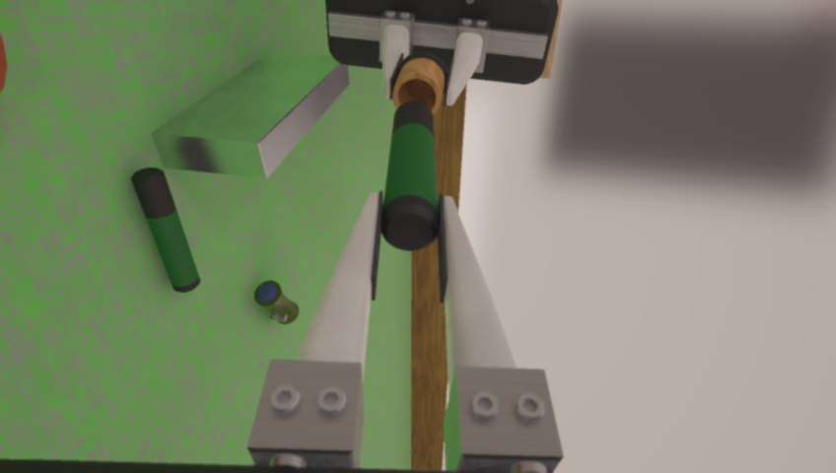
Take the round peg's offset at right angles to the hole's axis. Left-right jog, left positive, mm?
1 mm
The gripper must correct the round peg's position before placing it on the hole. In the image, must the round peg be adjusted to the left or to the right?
To the left
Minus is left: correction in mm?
-1 mm
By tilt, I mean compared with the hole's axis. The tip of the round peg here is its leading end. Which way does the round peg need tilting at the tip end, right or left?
Right
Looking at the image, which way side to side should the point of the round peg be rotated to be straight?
Right
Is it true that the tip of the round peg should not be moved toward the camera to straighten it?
No
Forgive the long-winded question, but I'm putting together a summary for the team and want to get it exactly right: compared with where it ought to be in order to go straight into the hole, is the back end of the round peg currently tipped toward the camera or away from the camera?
Toward
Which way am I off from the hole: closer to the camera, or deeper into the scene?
Deeper into the scene.
